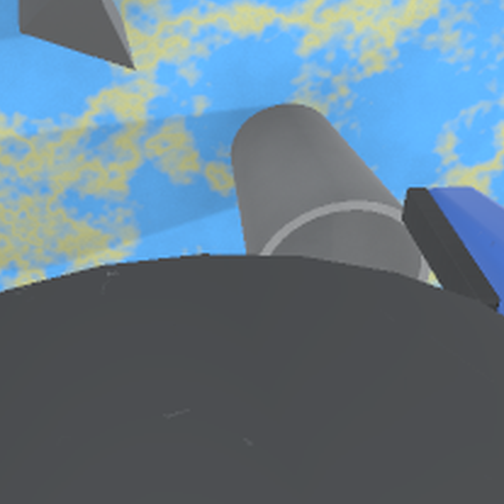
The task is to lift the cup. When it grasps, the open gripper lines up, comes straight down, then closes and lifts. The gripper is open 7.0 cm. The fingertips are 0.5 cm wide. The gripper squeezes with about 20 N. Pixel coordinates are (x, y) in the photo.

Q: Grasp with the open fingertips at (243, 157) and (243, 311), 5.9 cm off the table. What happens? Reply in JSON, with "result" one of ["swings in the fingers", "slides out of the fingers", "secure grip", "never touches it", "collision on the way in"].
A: {"result": "slides out of the fingers"}
